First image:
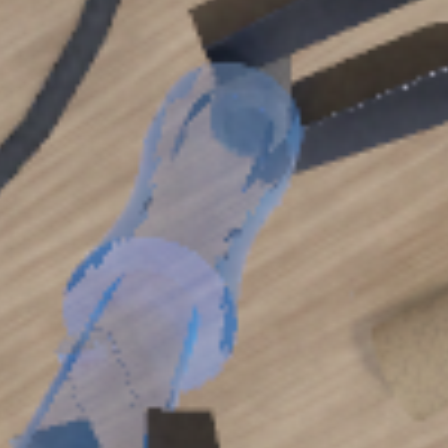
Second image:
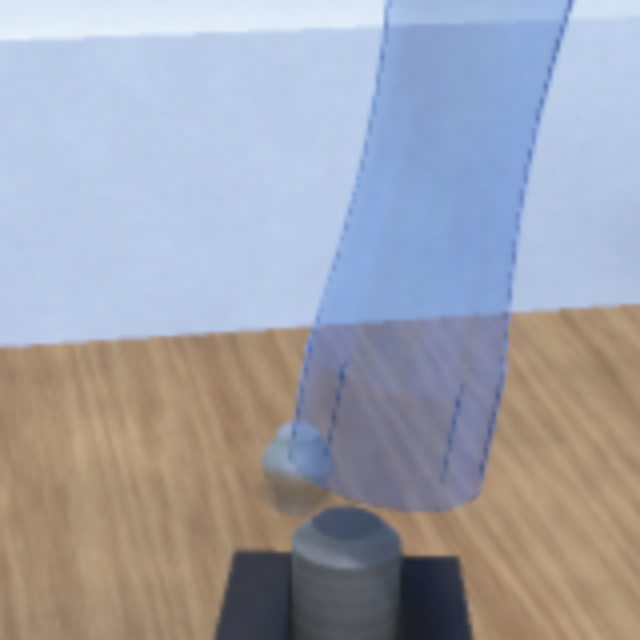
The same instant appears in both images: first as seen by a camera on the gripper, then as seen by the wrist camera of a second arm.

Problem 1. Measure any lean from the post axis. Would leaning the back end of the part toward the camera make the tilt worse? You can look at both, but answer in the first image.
Yes
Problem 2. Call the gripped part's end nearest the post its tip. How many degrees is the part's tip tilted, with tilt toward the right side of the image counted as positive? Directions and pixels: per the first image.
7°
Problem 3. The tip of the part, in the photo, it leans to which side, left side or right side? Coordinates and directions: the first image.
right
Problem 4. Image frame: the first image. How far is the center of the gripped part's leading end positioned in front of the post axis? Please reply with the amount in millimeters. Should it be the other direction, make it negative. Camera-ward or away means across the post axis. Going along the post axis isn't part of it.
2
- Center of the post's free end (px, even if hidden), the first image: [249, 129]
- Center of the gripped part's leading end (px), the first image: [229, 129]
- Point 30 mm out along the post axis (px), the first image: [239, 278]
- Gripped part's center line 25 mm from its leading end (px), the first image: [189, 223]
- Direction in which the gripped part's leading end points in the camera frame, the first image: [0.26, -0.34, 0.90]
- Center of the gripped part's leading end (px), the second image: [383, 469]
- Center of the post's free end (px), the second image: [347, 522]
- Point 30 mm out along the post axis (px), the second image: [356, 151]
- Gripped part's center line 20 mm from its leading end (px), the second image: [433, 223]
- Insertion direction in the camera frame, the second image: [-0.01, 0.93, 0.36]
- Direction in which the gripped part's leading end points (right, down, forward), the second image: [-0.17, 0.94, 0.30]
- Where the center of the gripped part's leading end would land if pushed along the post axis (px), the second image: [382, 517]
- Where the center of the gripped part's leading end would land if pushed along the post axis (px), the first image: [231, 110]
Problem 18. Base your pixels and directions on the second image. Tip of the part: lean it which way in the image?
Right
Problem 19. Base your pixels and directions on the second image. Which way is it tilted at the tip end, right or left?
left
